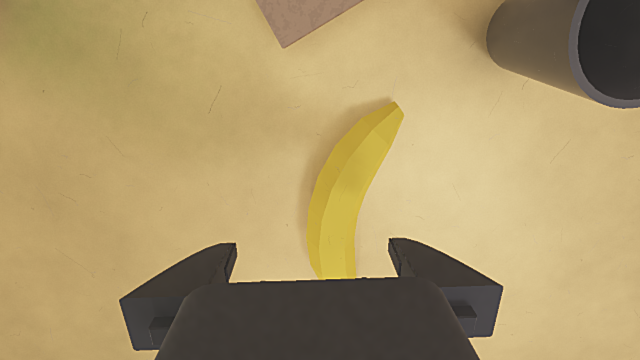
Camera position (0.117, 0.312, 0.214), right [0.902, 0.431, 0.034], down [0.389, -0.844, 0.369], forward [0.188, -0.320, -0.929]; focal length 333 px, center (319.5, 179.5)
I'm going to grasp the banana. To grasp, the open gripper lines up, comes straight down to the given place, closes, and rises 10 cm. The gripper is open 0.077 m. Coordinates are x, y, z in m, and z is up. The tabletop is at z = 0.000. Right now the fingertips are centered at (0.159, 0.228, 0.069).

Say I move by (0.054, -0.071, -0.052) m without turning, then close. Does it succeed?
No.

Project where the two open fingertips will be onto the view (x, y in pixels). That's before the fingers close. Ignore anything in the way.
(286, 309) and (387, 305)

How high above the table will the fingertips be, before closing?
0.017 m
